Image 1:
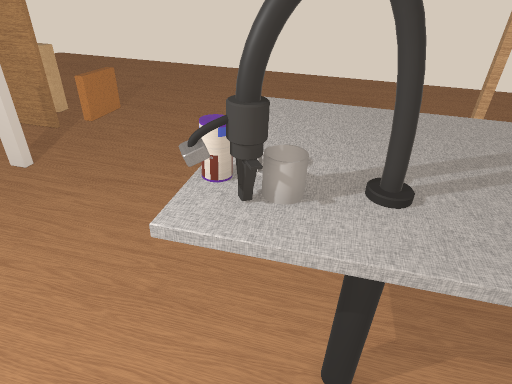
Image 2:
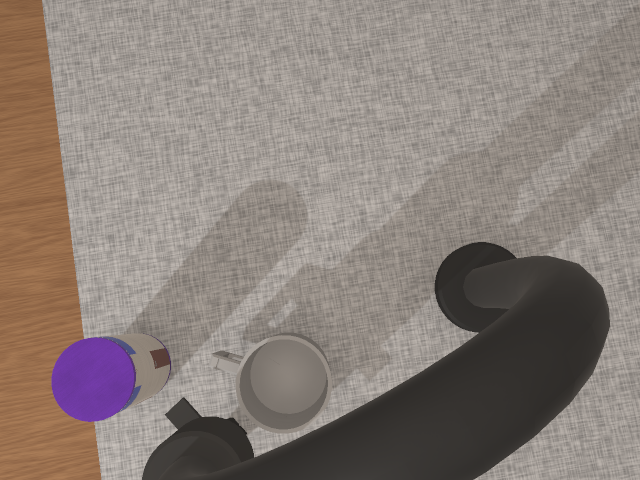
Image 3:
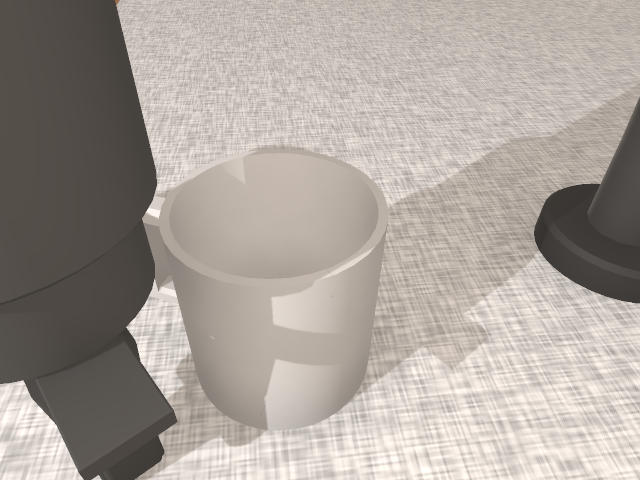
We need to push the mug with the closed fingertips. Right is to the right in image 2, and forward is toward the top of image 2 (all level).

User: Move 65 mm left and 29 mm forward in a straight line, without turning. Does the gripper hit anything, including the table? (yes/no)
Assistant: yes
